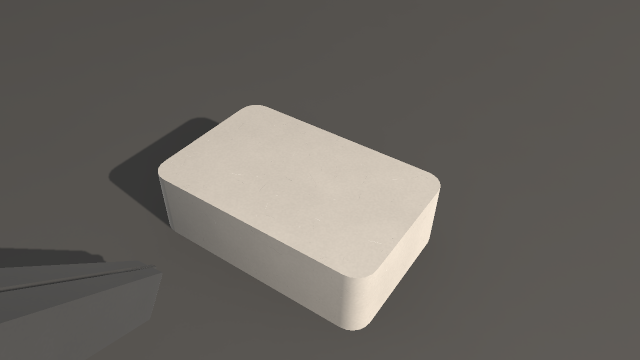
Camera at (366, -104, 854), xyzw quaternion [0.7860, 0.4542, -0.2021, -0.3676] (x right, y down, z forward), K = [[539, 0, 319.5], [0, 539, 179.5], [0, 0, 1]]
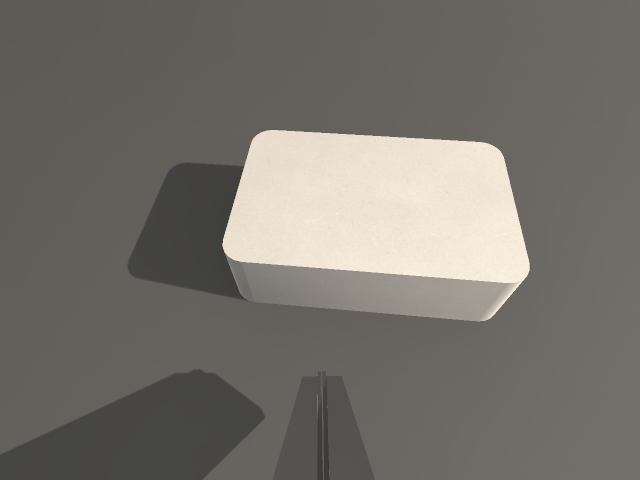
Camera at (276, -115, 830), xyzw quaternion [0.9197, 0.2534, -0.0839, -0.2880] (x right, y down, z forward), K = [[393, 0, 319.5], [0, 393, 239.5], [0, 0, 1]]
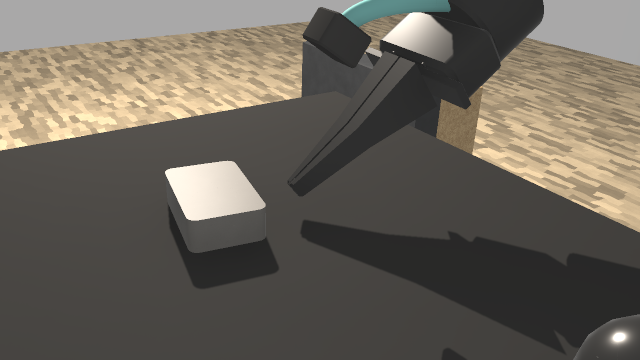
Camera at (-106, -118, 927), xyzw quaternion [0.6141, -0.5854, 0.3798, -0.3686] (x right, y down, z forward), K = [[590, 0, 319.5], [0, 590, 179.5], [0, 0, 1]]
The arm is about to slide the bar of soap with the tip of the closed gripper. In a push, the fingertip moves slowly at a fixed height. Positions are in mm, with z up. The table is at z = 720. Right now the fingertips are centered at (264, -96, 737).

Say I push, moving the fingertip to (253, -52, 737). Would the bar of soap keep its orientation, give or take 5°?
Yes
